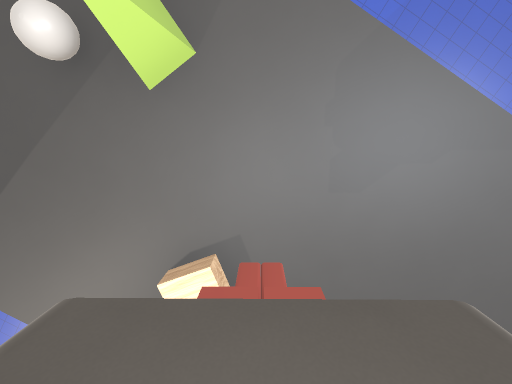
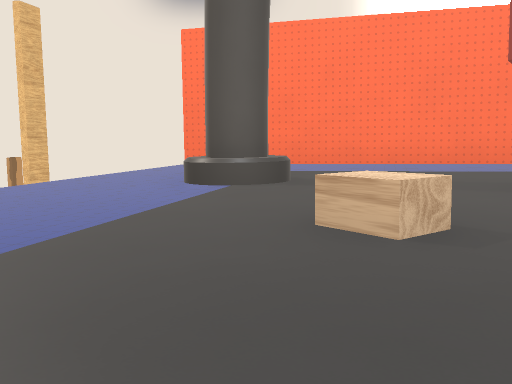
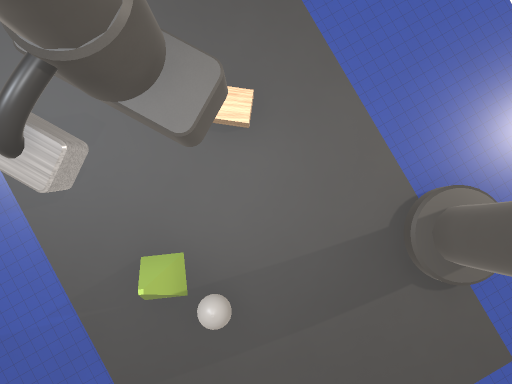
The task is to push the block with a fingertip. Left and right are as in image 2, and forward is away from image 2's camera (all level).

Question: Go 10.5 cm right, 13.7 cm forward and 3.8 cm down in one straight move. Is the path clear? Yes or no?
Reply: No
